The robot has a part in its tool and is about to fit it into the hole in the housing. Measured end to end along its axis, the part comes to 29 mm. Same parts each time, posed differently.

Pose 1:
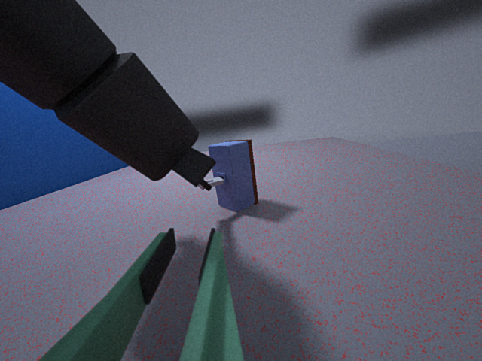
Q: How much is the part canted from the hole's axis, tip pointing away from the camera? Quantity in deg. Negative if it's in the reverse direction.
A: 2
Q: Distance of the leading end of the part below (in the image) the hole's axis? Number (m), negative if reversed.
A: 0.0021
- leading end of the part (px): (221, 180)
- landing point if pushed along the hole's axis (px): (221, 180)
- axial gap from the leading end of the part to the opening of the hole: 0.0005 m

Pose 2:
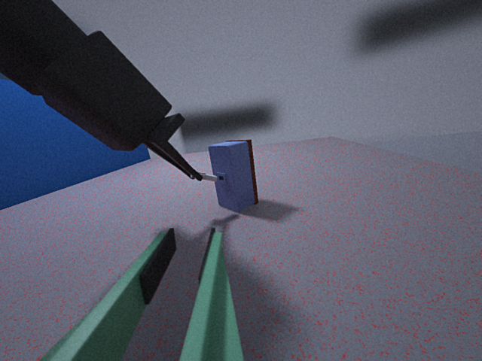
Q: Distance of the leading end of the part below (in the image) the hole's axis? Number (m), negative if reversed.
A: -0.0018
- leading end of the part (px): (216, 178)
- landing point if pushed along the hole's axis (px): (219, 177)
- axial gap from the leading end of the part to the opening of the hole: 0.0059 m

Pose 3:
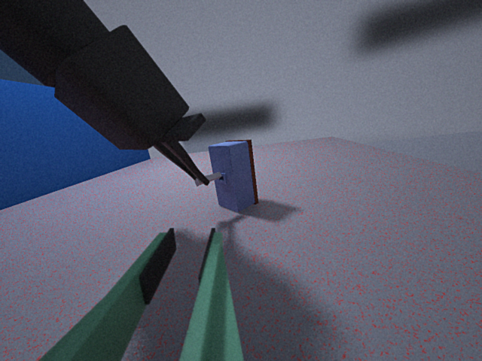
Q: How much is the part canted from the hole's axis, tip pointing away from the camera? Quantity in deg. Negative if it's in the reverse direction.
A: -4
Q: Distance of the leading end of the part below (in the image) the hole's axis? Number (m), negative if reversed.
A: -0.0044
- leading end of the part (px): (219, 175)
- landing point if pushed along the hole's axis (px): (221, 174)
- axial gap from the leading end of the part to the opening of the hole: 0.0033 m

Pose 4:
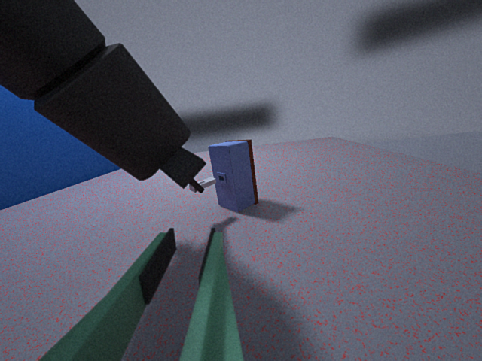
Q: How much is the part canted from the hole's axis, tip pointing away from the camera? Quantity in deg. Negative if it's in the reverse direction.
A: 1
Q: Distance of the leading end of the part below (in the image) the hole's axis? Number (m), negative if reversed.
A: -0.0014
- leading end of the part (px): (213, 179)
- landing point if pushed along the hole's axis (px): (220, 177)
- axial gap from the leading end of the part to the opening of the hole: 0.0106 m

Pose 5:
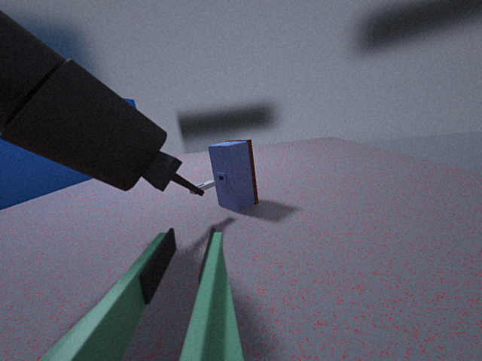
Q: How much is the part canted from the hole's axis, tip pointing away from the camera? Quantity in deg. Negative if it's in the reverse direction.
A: 5
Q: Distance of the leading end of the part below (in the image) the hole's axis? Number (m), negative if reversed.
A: 0.0015
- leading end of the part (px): (213, 182)
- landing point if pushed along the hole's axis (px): (221, 179)
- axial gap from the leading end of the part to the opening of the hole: 0.0123 m

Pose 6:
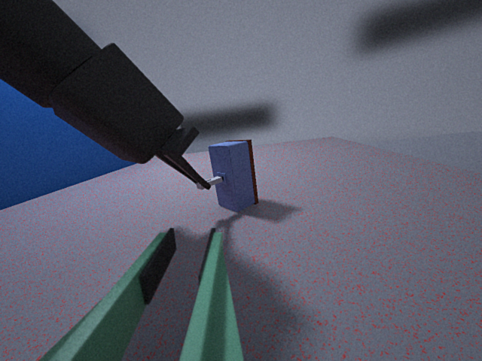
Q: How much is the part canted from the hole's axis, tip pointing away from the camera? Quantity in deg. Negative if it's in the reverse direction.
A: 0
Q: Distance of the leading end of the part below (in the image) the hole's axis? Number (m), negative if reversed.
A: 0.0000
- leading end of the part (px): (220, 178)
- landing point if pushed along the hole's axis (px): (221, 178)
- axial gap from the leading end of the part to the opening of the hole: 0.0018 m

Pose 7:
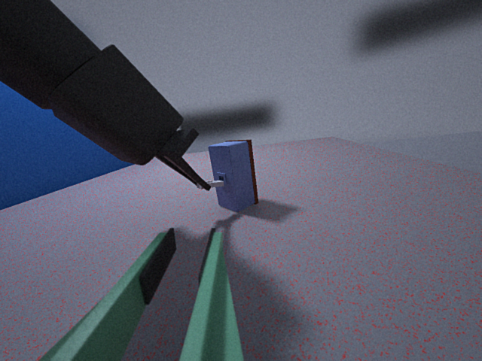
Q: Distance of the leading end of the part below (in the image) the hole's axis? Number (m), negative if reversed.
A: 0.0055
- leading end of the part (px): (221, 183)
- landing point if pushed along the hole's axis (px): (223, 182)
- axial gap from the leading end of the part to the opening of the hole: 0.0021 m

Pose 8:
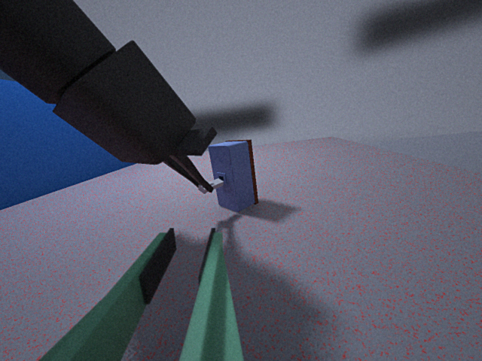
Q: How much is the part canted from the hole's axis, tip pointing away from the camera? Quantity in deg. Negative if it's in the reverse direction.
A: 7
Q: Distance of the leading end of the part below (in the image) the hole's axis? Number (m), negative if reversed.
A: 0.0037
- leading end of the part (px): (220, 181)
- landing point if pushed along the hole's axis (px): (222, 181)
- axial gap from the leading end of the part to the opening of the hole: 0.0022 m
